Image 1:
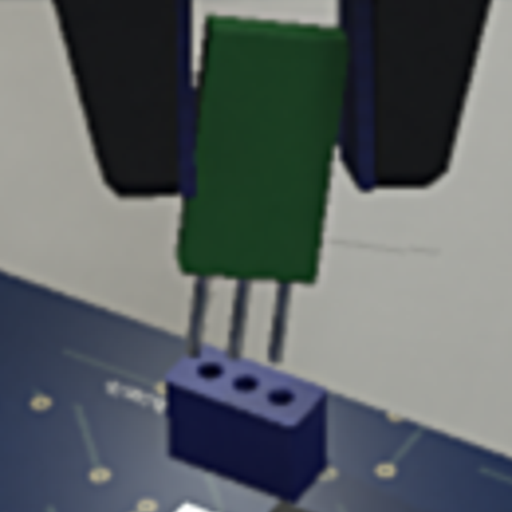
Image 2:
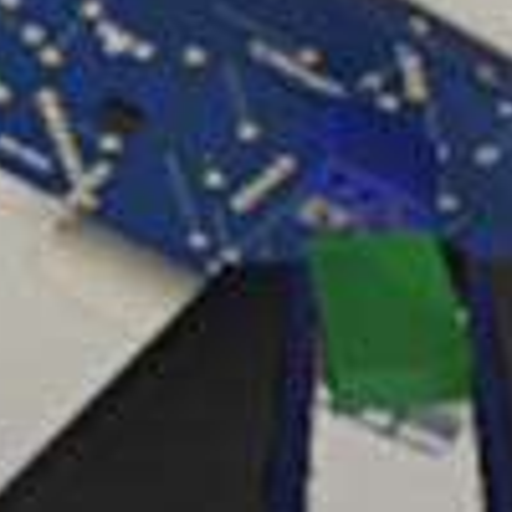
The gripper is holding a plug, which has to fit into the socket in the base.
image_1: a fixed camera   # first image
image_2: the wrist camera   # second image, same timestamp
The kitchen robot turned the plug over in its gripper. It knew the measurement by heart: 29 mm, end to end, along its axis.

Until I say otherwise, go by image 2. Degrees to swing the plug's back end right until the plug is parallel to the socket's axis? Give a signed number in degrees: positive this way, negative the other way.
-9
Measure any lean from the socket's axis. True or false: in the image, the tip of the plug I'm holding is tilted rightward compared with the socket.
False
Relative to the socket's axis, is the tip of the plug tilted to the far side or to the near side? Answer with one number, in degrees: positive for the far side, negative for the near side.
+19
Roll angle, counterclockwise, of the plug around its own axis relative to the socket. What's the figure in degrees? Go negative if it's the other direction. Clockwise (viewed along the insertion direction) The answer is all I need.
+37
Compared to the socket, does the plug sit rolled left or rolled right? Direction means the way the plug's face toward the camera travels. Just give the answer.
left
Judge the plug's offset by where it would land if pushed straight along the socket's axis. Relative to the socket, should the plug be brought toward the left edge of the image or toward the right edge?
It should be brought toward the right edge.
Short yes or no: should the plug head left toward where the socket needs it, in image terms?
No
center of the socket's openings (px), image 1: (245, 383)
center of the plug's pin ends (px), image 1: (234, 358)
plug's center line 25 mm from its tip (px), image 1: (271, 76)
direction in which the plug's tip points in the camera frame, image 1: [-0.16, 0.93, 0.33]
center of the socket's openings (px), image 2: (368, 198)
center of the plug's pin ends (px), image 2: (358, 211)
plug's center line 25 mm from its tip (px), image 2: (396, 360)
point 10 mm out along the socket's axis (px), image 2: (363, 276)
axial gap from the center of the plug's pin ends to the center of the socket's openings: 2.3 mm
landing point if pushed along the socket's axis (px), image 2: (359, 193)
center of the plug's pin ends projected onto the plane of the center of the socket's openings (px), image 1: (234, 379)
